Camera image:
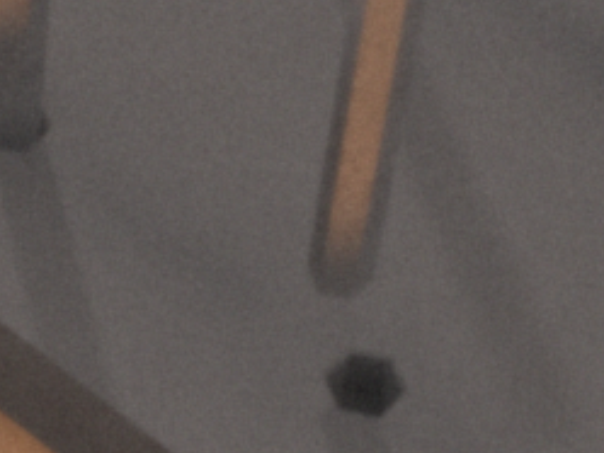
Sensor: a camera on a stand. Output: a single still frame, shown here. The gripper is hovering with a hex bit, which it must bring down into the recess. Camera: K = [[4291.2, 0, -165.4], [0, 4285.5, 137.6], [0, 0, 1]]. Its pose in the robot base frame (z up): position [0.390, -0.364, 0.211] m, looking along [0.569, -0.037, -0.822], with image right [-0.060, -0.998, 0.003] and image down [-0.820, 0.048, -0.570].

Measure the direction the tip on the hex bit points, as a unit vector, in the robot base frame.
[0.00, 0.00, -1.00]

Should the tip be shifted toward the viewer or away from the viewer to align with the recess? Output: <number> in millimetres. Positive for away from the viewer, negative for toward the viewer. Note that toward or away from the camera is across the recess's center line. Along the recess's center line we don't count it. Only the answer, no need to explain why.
-1.3

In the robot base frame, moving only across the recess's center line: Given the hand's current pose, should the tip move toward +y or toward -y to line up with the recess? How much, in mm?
-y, 1.9 mm

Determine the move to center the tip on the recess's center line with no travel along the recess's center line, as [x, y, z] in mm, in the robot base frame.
[-2.0, -1.9, 0.0]

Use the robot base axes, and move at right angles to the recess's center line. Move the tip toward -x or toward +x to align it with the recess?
-x
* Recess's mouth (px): (364, 383)
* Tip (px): (339, 275)
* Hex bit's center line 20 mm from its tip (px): (378, 57)
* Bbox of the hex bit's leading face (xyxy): [308, 249, 371, 302]
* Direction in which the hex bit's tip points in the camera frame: [0.00, 0.57, 0.82]
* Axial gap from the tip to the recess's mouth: 8.0 mm
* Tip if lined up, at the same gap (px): (380, 305)
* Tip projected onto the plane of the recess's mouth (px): (325, 354)
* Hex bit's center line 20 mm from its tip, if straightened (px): (379, 58)
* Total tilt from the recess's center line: 0°
